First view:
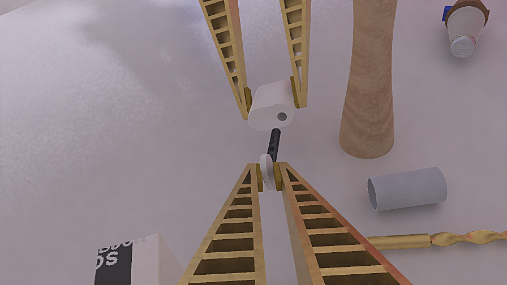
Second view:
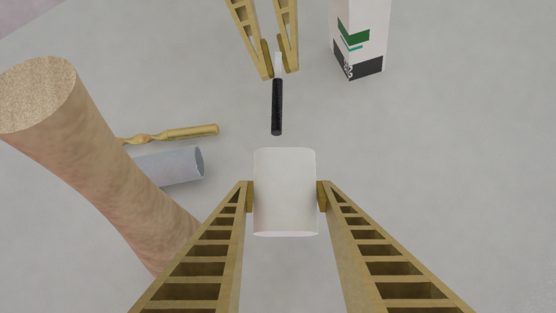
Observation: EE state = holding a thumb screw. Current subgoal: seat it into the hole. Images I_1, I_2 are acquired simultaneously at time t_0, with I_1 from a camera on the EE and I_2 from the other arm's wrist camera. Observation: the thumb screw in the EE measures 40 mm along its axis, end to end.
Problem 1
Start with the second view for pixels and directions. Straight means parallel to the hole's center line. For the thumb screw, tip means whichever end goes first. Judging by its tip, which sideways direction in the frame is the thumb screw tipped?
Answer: Left
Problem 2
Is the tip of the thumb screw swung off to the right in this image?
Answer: No.
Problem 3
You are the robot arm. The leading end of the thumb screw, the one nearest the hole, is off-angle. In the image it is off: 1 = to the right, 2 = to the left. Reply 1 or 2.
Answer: 2
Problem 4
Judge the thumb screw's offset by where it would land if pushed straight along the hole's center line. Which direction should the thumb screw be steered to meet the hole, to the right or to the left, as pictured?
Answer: It should be steered to the left.
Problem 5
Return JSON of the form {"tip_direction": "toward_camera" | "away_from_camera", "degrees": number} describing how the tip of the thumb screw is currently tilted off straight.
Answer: {"tip_direction": "toward_camera", "degrees": 3}
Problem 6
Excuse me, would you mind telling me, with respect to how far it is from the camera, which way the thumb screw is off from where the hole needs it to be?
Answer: Too far from the camera
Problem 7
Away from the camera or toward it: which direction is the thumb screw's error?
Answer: Away from the camera.
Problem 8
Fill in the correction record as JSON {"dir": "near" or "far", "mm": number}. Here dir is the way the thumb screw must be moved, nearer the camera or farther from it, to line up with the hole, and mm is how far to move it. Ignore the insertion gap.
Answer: {"dir": "near", "mm": 2.9}
